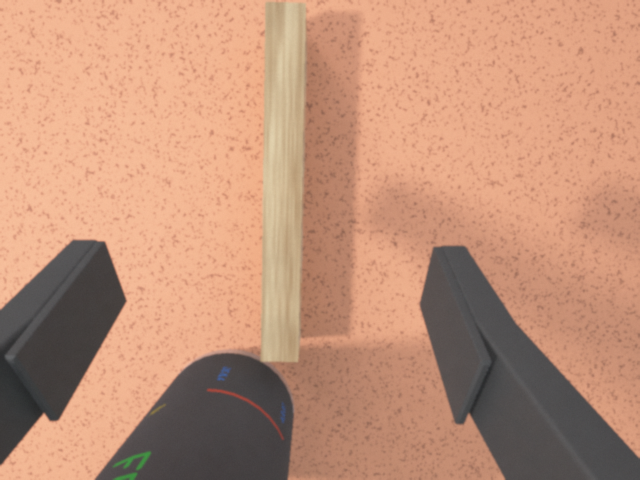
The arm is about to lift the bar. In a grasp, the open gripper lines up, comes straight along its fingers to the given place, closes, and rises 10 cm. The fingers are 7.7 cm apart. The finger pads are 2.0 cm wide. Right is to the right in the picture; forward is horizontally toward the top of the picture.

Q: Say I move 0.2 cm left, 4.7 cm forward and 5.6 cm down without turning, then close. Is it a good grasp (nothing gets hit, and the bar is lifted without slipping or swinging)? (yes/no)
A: no

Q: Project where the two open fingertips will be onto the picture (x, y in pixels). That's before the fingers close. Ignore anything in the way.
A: [182, 125] and [382, 130]

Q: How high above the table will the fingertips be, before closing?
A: 4.0 cm
